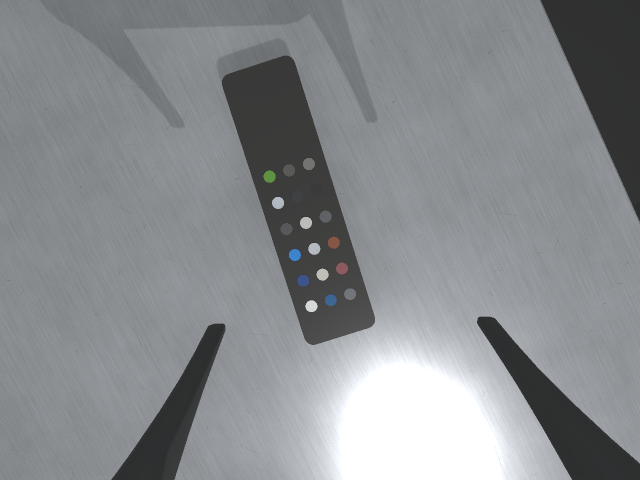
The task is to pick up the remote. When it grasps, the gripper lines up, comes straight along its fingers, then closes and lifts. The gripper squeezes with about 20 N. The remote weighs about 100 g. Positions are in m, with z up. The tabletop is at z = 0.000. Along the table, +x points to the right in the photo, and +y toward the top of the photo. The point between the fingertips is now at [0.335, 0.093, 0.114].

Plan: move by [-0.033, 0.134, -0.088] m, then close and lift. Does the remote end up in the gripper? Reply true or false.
false

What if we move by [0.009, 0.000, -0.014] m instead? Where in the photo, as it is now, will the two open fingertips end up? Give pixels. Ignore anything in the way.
[254, 318] and [487, 312]

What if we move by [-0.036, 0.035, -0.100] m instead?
[199, 226] and [358, 221]

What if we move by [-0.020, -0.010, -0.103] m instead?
[229, 299] and [384, 294]

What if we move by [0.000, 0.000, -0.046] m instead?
[246, 302] and [443, 296]
